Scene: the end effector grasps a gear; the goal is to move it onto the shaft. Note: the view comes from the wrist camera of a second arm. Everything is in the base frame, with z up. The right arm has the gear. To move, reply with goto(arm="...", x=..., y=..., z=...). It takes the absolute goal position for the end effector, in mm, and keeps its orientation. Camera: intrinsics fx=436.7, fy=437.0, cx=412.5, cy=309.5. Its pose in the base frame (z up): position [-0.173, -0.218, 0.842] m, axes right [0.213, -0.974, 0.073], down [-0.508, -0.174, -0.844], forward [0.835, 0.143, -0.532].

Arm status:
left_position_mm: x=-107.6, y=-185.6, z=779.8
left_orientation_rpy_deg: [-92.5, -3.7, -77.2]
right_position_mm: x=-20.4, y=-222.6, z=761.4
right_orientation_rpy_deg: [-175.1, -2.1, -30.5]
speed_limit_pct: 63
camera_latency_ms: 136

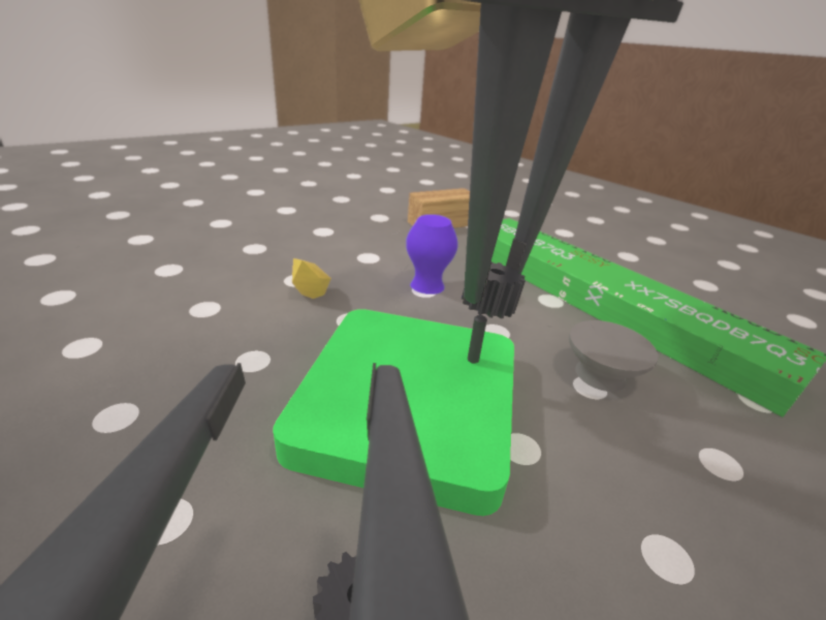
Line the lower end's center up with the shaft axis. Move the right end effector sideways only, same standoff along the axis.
goto(arm="right", x=-20.7, y=-220.8, z=761.4)
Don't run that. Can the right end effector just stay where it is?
goto(arm="right", x=-20.4, y=-222.6, z=761.4)
